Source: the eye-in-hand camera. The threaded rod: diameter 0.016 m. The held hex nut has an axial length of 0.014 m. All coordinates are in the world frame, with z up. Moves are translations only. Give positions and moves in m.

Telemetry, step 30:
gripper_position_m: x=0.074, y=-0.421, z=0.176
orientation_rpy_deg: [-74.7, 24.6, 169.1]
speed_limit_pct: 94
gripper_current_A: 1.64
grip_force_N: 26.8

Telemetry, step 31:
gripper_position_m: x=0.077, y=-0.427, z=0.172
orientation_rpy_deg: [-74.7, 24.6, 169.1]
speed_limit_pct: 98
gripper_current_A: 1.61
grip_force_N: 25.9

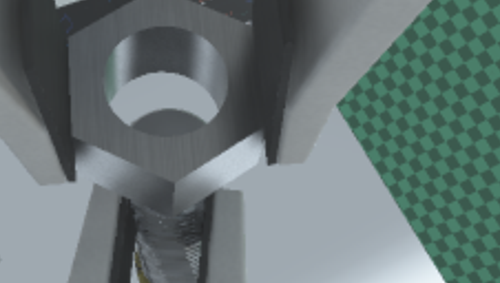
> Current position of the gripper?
x=0.077, y=-0.427, z=0.172
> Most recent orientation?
[-74.7, 24.6, 169.1]
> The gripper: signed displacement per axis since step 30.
x=0.003, y=-0.006, z=-0.004
